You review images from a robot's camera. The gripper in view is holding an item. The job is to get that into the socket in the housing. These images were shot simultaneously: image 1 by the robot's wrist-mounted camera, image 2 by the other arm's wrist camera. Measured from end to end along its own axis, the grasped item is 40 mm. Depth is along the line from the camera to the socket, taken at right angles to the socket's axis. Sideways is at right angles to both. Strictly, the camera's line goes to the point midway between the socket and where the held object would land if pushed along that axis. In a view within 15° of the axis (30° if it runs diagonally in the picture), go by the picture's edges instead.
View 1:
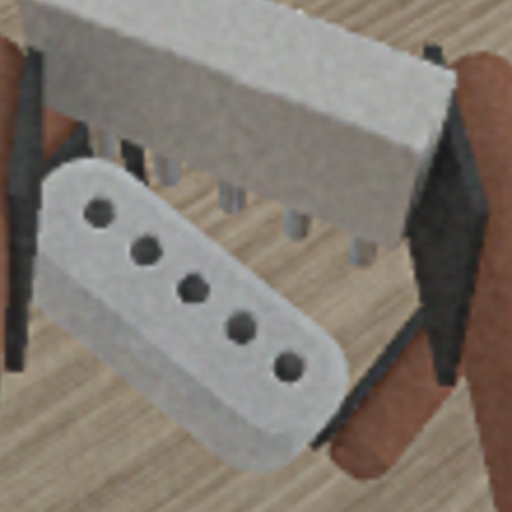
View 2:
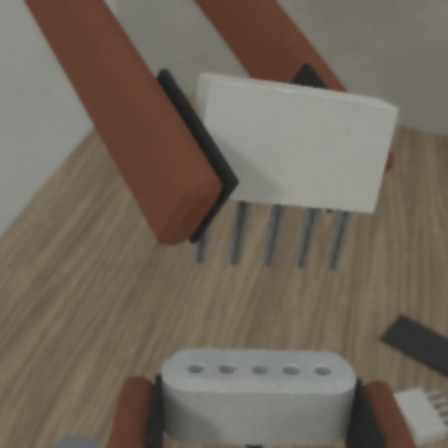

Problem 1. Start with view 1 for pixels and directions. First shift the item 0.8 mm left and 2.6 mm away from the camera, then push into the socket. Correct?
No. That move goes the wrong way. Swing the item's back end 8° right and 2° toward the camera, pivoting on its leading end. Twist it 14° clockwise, as seen from its back end. Move the item 0.8 mm left and 2.6 mm toward the camera. Then push it straight in.
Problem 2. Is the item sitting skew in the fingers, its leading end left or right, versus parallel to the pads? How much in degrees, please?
right, 5°
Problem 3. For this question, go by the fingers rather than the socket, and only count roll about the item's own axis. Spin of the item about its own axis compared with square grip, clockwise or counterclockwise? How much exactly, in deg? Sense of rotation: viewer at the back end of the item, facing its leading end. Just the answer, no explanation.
clockwise, 24°
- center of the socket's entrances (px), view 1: [193, 288]
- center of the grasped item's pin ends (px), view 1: [232, 201]
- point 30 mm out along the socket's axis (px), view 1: [218, 218]
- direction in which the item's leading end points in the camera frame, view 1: [0.09, 0.50, 0.86]
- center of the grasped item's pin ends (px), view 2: [267, 263]
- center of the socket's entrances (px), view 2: [259, 368]
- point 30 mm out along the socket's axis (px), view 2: [266, 257]
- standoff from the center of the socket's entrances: 29.6 mm
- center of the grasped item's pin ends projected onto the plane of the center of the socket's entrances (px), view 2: [260, 374]
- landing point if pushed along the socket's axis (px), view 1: [205, 272]
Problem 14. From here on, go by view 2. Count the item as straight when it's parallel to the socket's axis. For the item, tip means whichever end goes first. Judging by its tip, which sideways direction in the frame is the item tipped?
Left
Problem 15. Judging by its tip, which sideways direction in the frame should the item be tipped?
Right
